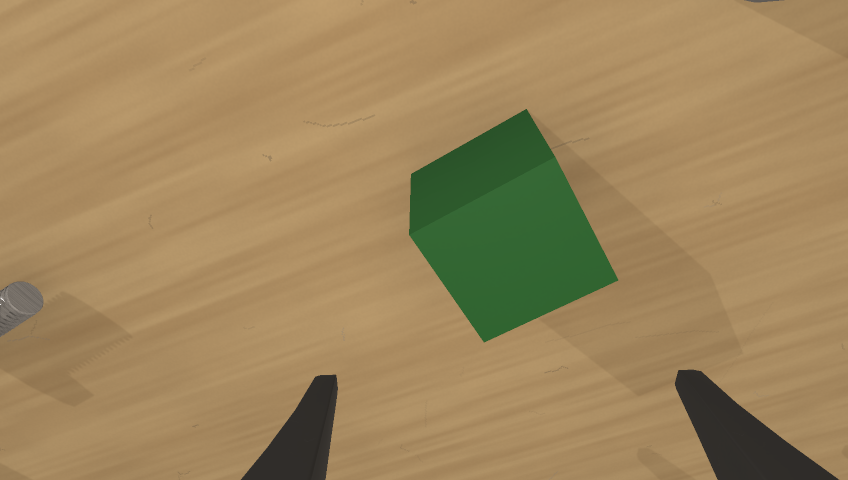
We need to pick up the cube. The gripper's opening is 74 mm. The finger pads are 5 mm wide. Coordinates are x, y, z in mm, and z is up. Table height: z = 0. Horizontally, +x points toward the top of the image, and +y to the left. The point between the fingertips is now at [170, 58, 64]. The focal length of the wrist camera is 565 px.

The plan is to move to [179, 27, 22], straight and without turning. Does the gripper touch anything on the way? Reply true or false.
true

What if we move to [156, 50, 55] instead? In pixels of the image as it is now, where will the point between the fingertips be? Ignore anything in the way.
[531, 397]
